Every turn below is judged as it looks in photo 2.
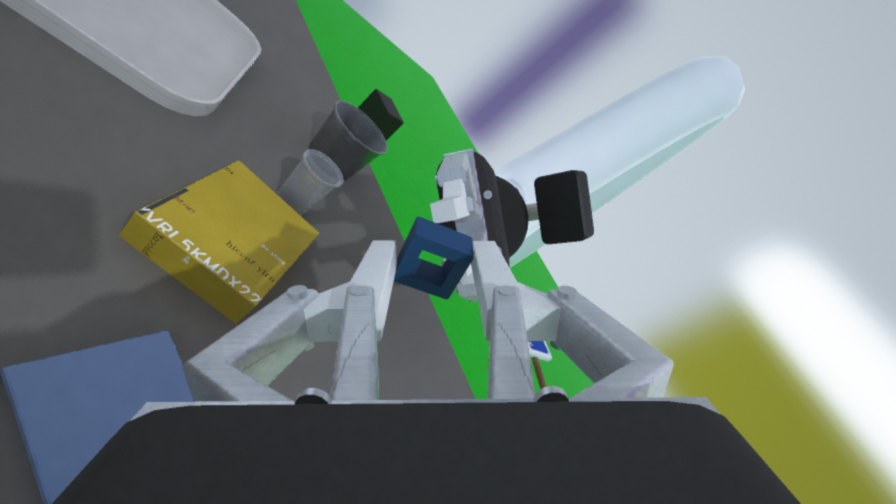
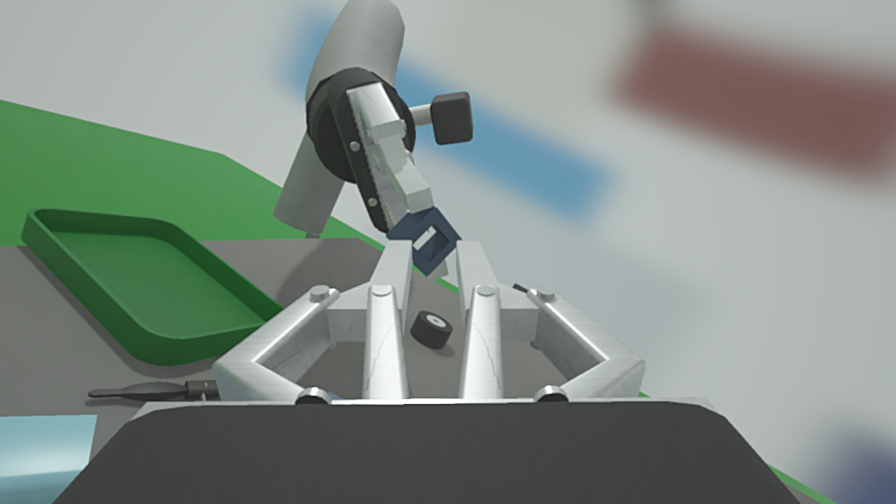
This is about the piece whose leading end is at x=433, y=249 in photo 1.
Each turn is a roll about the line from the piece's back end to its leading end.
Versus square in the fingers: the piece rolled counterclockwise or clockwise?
Counterclockwise
